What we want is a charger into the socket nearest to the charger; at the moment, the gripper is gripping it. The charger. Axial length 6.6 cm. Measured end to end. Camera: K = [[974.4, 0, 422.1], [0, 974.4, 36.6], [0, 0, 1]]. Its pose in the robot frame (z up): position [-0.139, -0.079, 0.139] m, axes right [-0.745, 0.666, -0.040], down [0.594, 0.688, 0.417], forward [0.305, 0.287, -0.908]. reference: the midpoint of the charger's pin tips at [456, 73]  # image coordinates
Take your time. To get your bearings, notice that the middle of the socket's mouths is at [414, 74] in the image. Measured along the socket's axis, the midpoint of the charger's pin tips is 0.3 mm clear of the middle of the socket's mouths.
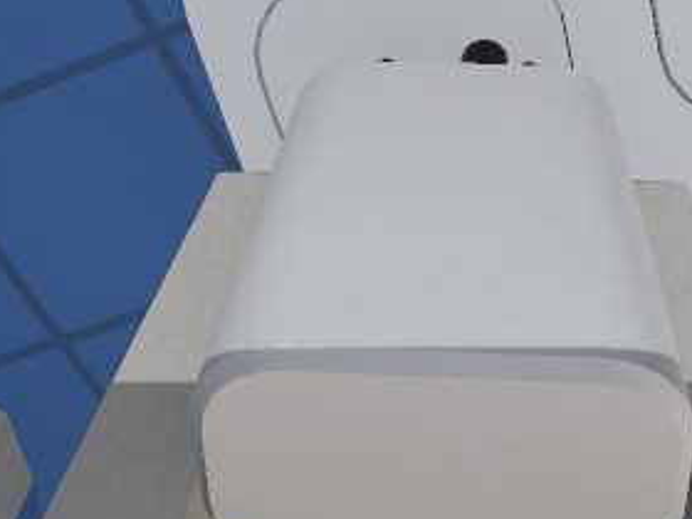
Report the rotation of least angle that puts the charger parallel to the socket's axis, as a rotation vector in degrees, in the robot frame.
[-1, 0, 0]

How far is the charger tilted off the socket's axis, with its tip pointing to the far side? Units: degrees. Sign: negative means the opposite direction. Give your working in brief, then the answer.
If it were straight, the charger would be seen about 27° from end-on
It's seen about 26° from end-on
Its rear end leans 27 - 26 = 1° to the near side, so its tip points to the far side
Final answer: +1

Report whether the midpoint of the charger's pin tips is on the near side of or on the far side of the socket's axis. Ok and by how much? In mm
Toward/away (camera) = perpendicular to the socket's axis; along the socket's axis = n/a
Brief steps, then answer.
Tip at [456, 73], socket at [414, 74]
Gap along the axis ≈ 0.3 mm
Pushed straight in, it lands at [457, 72]
Its miss has a component of 4.9 px to the near side
Scale that way ≈ 6.69 px/mm
Offset = 4.9 / 6.69 = 0.7 mm
Final answer: 0.7 mm to the near side

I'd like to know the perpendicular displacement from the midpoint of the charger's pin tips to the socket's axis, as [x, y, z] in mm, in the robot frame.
[4.5, -3.4, 0.0]

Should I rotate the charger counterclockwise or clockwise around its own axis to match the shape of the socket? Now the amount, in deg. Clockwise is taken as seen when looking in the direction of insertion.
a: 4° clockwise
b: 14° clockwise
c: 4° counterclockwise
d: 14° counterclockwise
d

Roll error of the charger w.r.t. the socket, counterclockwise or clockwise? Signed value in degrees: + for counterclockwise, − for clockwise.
-14

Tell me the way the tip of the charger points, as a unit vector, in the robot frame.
[-0.01, 0.01, -1.00]

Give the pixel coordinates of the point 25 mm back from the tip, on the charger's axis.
[452, 174]

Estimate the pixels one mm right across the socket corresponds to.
7.5

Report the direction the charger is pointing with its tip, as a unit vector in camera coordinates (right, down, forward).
[0.05, -0.41, 0.91]
